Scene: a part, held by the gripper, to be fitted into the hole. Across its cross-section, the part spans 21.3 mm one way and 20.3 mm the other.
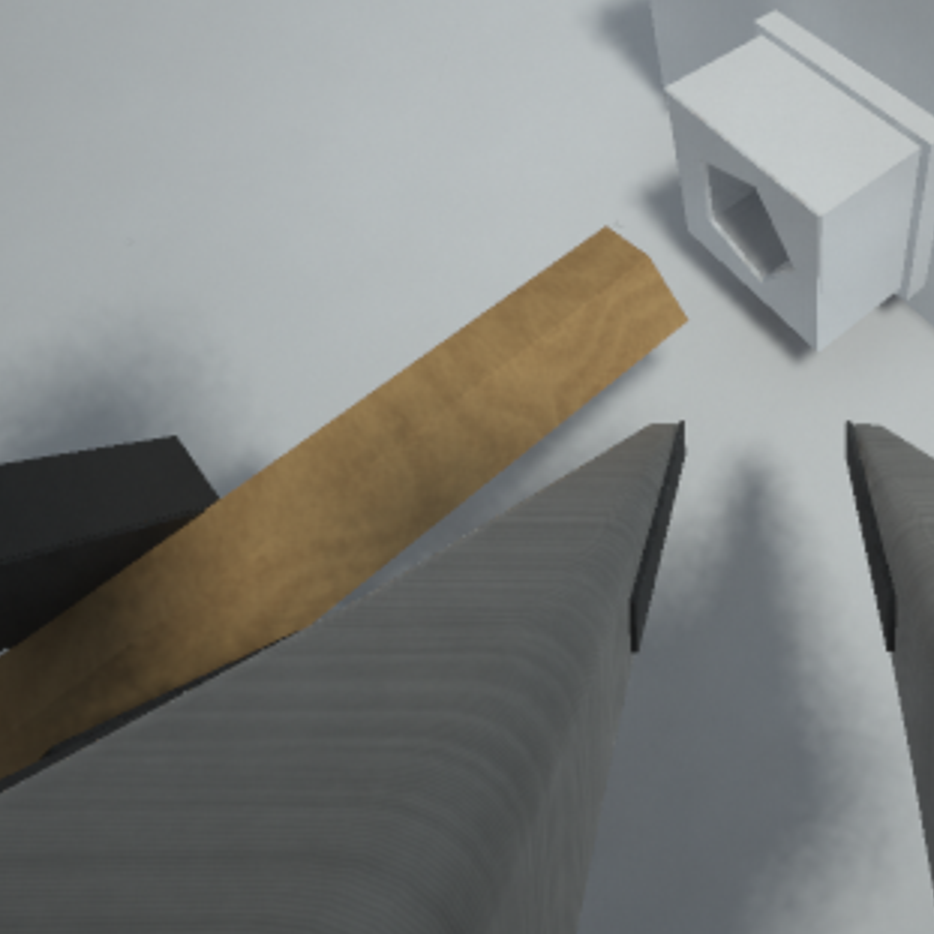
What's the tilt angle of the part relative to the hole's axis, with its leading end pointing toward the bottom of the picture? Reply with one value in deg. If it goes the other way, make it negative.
-4
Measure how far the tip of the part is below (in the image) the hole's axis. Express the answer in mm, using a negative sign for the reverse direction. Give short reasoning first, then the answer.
Leading end at (646, 279), hole at (743, 224)
Gap along the axis ≈ 20.8 mm
Pushed straight in, it lands at (741, 216)
Its miss has a component of 7.9 px toward the top of the picture
Scale that way ≈ 5.57 px/mm
Offset = 7.9 / 5.57 = 1.4 mm
So: -1.4
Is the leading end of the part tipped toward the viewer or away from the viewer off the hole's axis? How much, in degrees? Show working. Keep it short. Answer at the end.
If it were straight, the part would be seen about 75° from end-on
It's seen about 77° from end-on
Its back end leans 77 - 75 = 2° away from the viewer, so its leading end points toward the viewer
So: Toward, 2°
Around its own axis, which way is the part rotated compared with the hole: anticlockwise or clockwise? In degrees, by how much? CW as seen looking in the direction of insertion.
Clockwise, 3°
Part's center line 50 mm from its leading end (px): (374, 485)
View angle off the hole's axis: 68°
